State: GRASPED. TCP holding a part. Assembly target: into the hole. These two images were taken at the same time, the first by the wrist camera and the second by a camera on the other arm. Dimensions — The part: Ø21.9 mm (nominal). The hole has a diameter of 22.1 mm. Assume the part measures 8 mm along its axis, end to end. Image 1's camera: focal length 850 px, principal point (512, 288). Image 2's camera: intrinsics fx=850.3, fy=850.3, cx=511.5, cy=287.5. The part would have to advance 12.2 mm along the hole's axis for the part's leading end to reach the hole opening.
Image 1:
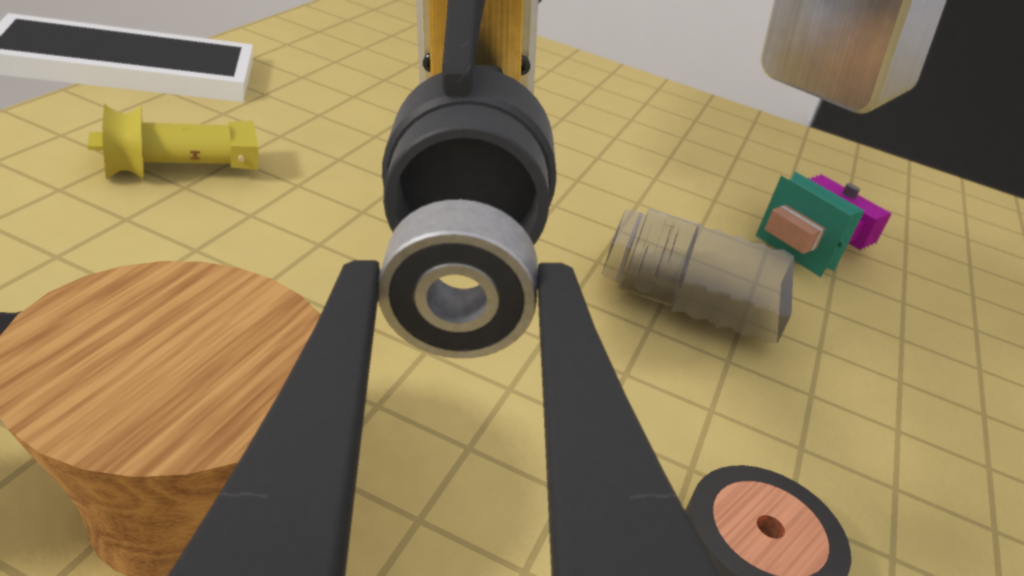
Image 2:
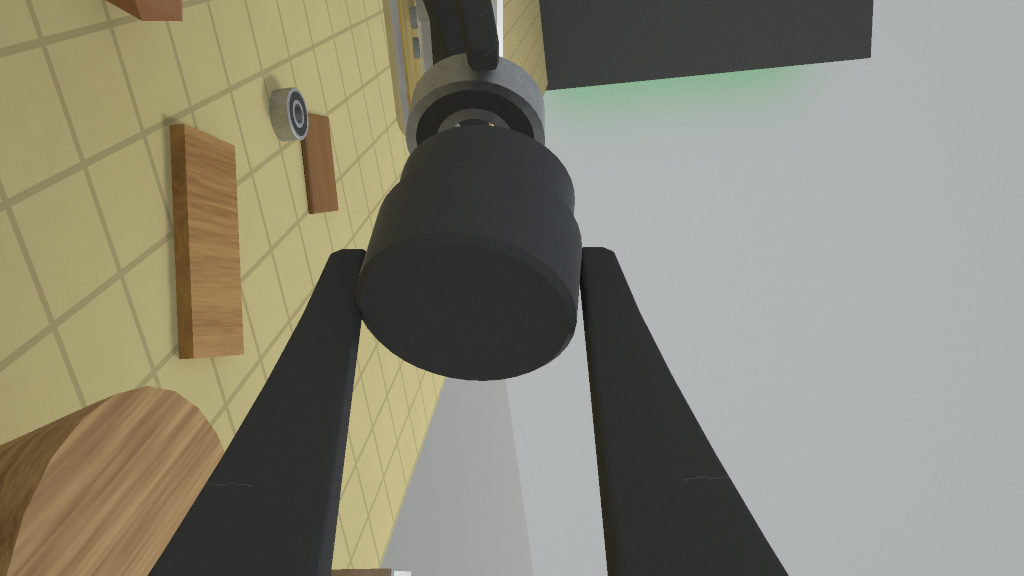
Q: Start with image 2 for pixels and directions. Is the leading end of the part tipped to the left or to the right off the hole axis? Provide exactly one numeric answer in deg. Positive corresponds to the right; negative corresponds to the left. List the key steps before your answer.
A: Leading end at (475, 141)
10 mm back along its center line: (478, 105)
If it were straight, that would be at (483, 103)
The difference has a component of 4.3 px to the left
At about 6.08 px/mm, that's 4.3 / 6.08 = 0.7 mm
Its back end leans asin(0.7 / 10) = 4° that way, so its leading end points to the right
So: 4
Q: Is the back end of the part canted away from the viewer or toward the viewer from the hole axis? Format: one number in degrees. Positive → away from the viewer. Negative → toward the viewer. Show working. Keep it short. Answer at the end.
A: Leading end at (475, 141)
10 mm back along its center line: (478, 105)
If it were straight, that would be at (483, 103)
The difference has a component of 2.4 px away from the viewer
At about 4.98 px/mm, that's 2.4 / 4.98 = 0.5 mm
Its back end leans asin(0.5 / 10) = 3° that way, so its leading end points toward the viewer
So: 3
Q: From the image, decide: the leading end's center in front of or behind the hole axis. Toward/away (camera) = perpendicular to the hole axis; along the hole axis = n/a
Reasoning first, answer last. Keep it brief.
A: Image 2: leading end at (475, 141), hole at (487, 194)
Image 1: leading end at (461, 265), hole at (466, 205)
Let g be the gap along the axis, d the offset away from image 2's camera, and s the offset to the right in image 2
s ≈ -3.4 mm
In image 2 it looks 7.8 mm out along the axis: 0.67 g - 0.74 d - 0.02 s = 7.8
In image 1 it looks 0.3 mm across the axis (right is positive): -0.97 d - 0.26 s = 0.3
Solving: g = 12.2 mm, d = 0.6 mm
So: Behind
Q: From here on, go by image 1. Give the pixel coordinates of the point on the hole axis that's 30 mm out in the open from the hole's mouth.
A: (454, 313)
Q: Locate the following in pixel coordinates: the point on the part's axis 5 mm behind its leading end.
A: (458, 285)
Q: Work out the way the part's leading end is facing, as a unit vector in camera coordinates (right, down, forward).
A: [0.04, -0.59, 0.80]
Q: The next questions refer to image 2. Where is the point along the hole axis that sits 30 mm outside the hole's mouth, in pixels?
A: (509, 77)
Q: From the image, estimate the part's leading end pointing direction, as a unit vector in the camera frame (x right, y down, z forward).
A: [-0.03, 0.72, -0.70]
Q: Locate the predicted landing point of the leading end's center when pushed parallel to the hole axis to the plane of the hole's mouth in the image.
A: (464, 192)
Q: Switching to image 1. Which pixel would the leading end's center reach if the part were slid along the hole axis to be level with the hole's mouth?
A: (465, 225)
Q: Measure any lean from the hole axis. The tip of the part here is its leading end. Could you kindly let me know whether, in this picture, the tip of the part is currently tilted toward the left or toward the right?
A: The tip is tilted toward the right.
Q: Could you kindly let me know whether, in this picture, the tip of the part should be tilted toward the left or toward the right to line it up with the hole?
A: The tip should be tilted toward the left.
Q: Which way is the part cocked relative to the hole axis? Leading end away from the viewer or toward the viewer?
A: Toward
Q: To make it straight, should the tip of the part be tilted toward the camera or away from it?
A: The tip should be tilted 5° away from the camera.
